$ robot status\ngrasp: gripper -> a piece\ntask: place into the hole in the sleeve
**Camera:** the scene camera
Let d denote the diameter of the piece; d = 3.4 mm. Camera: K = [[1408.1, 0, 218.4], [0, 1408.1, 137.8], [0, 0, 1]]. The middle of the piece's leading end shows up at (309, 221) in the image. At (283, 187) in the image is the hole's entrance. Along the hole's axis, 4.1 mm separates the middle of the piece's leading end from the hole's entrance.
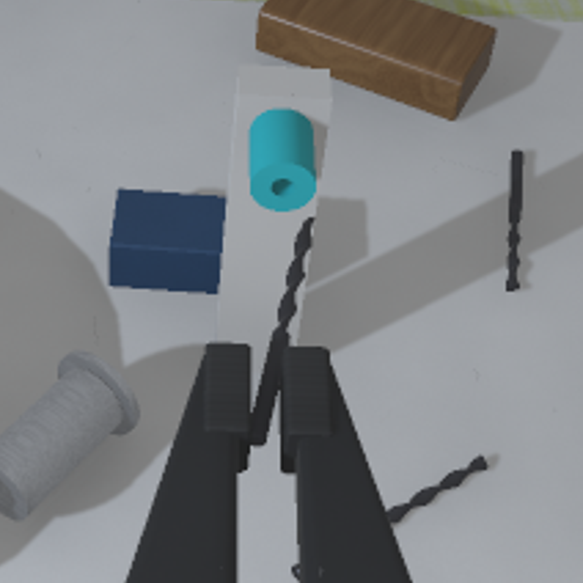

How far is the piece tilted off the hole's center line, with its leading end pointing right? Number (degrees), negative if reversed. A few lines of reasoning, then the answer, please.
Leading end at (309, 221)
50 mm back along its center line: (258, 429)
If it were straight, that would be at (320, 434)
The difference has a component of 61.1 px left
At about 6.05 px/mm, that's 61.1 / 6.05 = 10.1 mm
Its rear end leans asin(10.1 / 50) = 12° that way, so its leading end points right
Answer: 12
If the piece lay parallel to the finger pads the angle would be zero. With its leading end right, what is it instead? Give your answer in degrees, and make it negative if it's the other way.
12
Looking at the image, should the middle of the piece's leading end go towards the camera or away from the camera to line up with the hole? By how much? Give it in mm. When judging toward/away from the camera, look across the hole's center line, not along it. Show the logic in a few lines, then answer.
Leading end at (309, 221), hole at (283, 187)
Gap along the axis ≈ 4.1 mm
Pushed straight in, it lands at (308, 206)
Its miss has a component of 20.0 px away from the camera
Scale that way ≈ 3.75 px/mm
Offset = 20.0 / 3.75 = 5.3 mm
Answer: 5.3 mm towards
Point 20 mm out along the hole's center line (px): (285, 263)
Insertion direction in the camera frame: [0.01, -0.66, 0.75]
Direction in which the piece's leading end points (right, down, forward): [0.21, -0.65, 0.73]
